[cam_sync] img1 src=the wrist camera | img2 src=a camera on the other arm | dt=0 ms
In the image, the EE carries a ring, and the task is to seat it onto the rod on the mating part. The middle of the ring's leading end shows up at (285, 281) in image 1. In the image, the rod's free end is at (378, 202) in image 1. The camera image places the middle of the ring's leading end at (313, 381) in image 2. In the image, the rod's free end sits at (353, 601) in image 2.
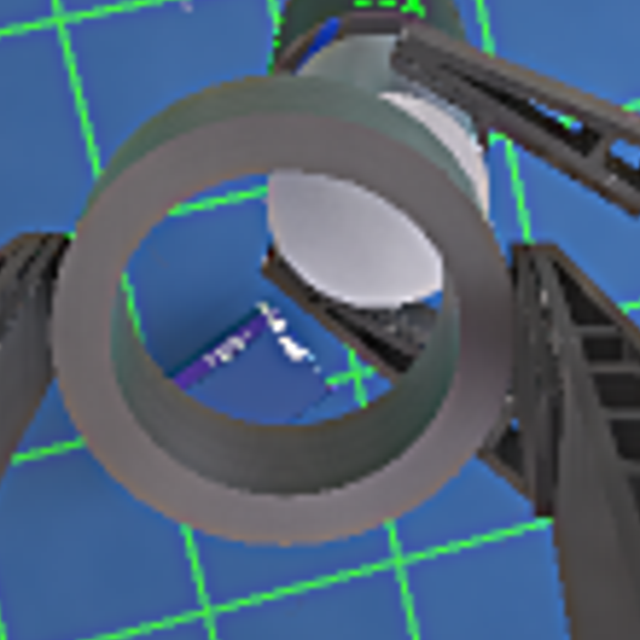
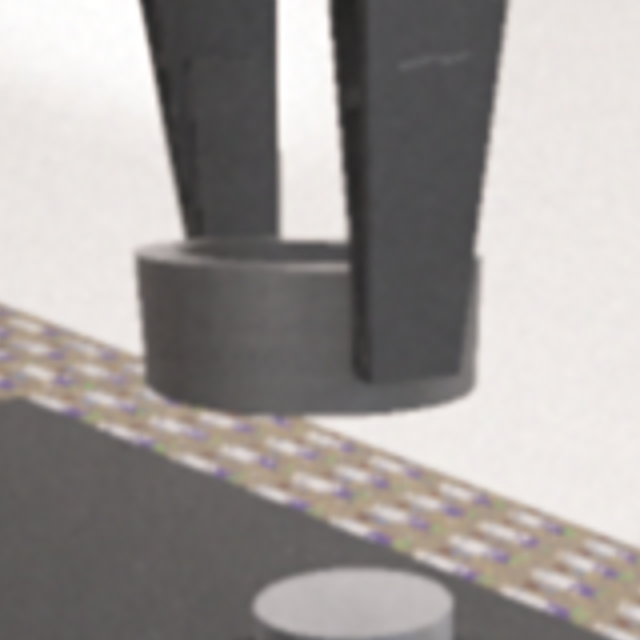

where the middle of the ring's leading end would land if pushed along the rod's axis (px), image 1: (295, 201)
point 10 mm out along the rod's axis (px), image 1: (379, 229)
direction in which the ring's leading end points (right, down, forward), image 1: [-0.07, -0.35, 0.93]
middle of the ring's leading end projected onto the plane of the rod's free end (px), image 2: (322, 580)
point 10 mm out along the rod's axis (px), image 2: (351, 527)

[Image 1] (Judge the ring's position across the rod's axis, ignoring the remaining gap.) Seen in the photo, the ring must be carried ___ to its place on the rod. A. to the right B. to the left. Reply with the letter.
A

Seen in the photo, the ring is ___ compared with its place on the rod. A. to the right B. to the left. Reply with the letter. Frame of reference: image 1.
B
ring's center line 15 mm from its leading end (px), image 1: (286, 338)

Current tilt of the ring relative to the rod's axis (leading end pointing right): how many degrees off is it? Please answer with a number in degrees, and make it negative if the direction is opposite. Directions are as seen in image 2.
-1.2
